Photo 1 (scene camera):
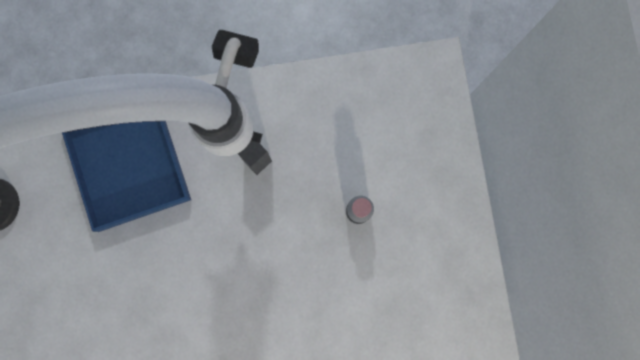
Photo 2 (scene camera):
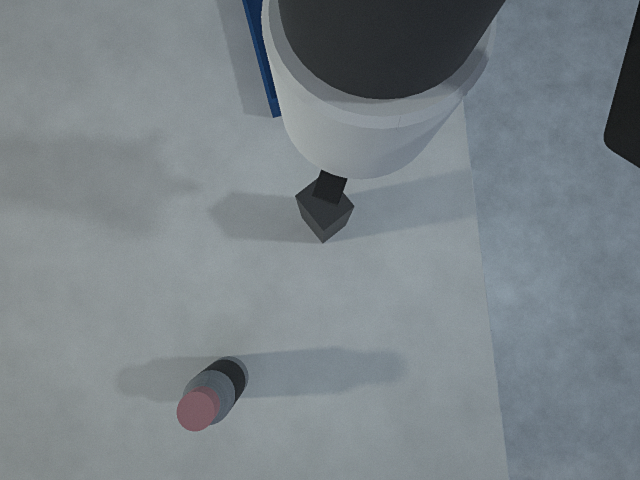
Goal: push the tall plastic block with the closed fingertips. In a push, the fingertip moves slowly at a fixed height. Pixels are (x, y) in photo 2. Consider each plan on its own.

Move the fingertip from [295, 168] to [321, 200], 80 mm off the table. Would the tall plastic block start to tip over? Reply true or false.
true

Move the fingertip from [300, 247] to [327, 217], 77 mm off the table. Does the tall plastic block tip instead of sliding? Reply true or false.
true
